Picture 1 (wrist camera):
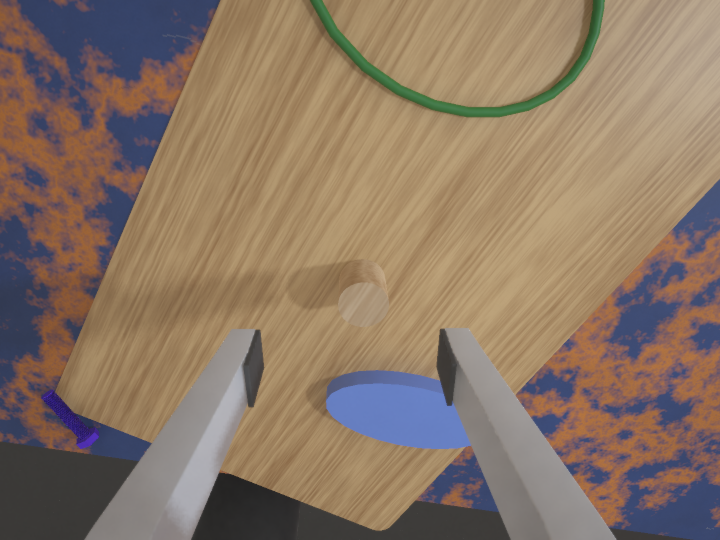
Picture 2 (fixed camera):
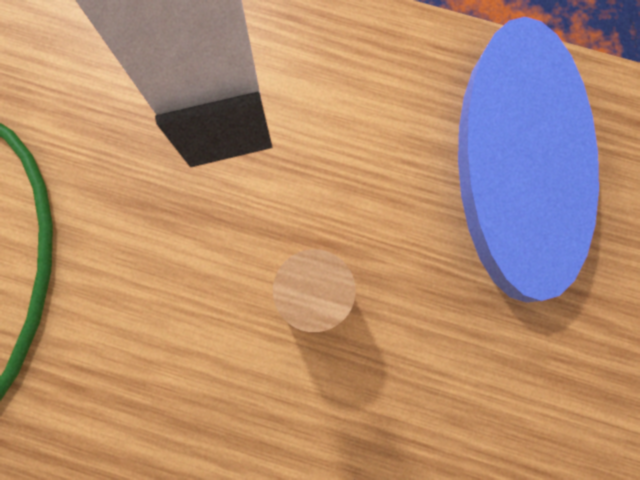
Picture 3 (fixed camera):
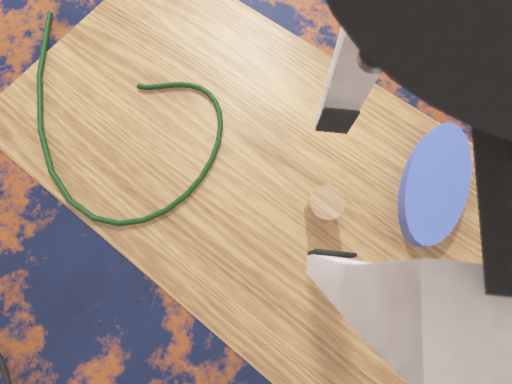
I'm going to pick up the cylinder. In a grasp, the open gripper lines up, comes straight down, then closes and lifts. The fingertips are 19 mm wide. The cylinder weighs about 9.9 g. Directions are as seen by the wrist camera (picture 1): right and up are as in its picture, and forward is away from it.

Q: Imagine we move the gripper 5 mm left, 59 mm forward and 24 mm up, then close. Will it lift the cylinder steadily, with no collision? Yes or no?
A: Yes

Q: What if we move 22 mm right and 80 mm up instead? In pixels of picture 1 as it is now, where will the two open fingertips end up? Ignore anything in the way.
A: [317, 150] and [491, 151]

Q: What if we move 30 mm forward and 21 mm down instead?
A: [276, 382] and [426, 381]

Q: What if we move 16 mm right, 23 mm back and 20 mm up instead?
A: [293, 302] and [493, 301]

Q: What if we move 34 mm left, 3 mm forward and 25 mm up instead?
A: [181, 285] and [355, 285]
